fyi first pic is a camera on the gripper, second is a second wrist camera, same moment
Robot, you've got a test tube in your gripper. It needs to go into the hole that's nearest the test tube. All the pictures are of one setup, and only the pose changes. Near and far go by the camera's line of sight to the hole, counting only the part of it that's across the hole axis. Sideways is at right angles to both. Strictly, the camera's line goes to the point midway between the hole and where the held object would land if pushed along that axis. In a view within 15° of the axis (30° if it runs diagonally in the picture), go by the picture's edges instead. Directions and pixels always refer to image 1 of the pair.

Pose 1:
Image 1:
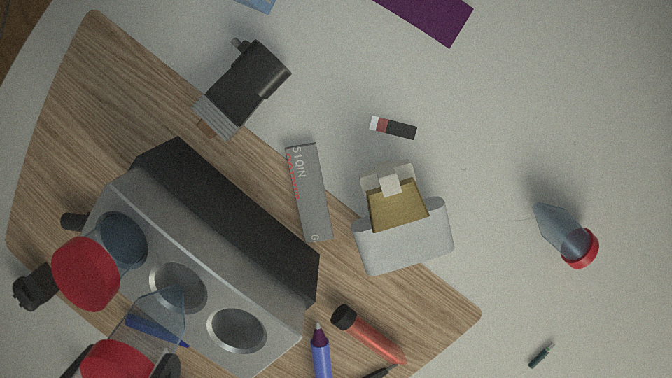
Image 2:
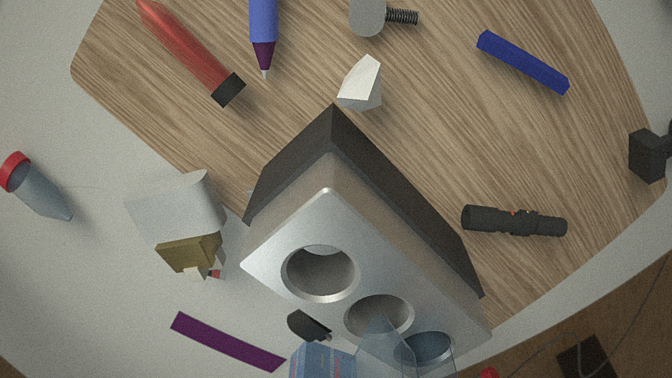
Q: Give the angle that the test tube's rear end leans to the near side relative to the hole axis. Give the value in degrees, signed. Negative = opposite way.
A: 0
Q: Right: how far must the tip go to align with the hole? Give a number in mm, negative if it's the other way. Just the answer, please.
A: -0.2
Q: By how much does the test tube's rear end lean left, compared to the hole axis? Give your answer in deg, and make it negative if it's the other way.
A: 0
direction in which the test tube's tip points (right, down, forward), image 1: [0.00, -0.32, 0.95]

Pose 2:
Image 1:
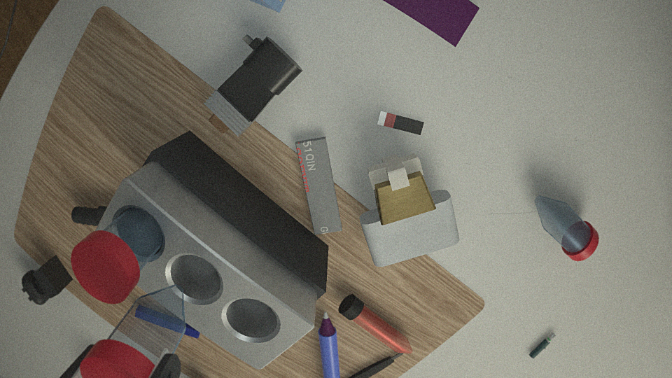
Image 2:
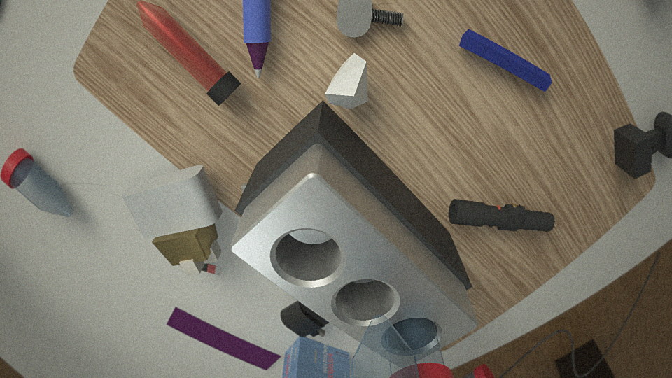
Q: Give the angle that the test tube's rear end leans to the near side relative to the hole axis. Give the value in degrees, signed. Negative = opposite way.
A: 1
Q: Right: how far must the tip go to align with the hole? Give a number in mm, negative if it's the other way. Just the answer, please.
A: 4.3
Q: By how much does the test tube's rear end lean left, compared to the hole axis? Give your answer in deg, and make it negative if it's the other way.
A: 1
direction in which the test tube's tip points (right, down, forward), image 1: [0.00, -0.32, 0.95]

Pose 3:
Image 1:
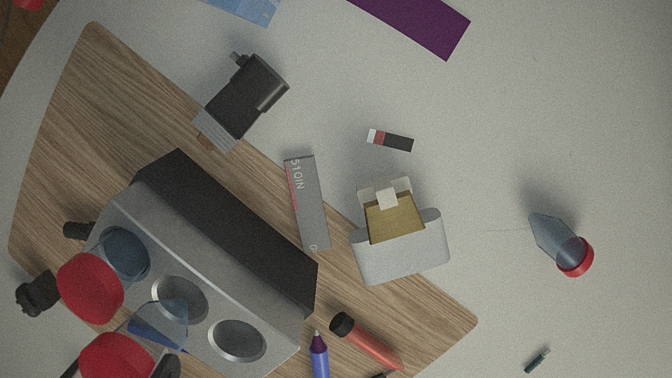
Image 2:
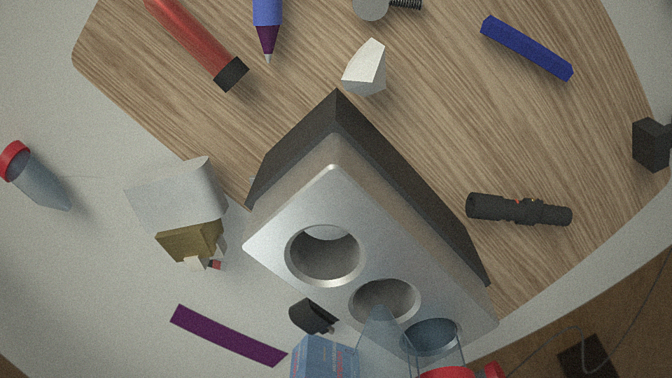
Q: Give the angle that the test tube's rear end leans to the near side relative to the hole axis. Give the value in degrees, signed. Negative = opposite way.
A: 7
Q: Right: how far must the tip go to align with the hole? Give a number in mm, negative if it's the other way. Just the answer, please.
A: -2.0
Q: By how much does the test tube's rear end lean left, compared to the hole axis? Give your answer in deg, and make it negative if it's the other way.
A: 7
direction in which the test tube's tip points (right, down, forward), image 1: [0.02, -0.16, 0.99]

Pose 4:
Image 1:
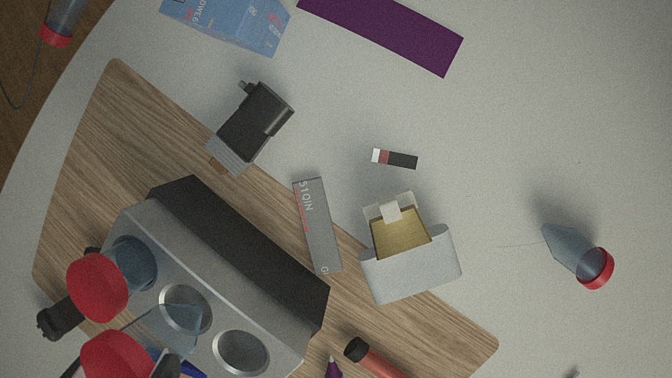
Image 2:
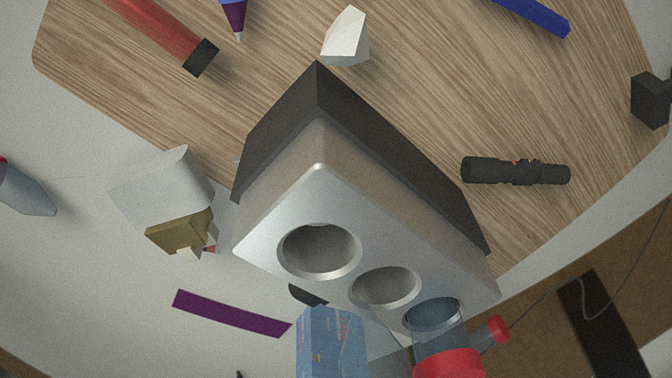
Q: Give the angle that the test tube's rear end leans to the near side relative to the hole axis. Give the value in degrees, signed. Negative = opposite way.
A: 0
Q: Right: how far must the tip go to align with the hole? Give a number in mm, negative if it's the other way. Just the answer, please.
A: -4.5
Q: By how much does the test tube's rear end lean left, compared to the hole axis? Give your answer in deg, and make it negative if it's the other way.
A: 6
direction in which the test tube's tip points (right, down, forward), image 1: [0.15, -0.11, 0.98]

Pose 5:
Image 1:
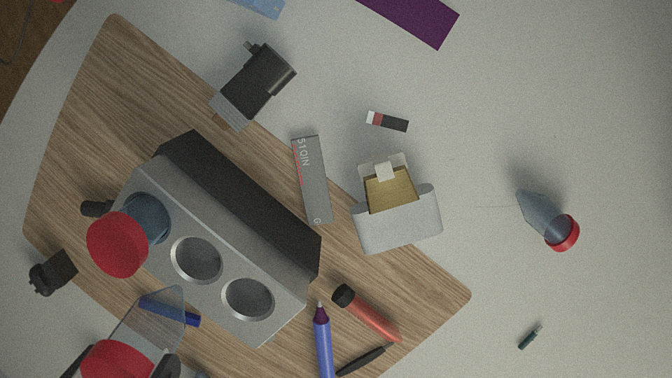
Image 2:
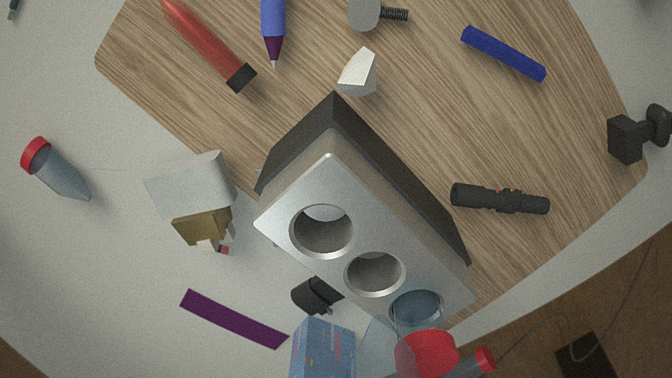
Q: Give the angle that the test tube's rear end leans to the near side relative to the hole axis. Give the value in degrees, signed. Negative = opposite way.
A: 0
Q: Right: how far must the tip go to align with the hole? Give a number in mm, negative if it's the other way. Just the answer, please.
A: 0.0
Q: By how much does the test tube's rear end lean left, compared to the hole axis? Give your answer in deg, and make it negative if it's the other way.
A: 0
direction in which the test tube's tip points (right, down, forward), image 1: [0.00, -0.32, 0.95]
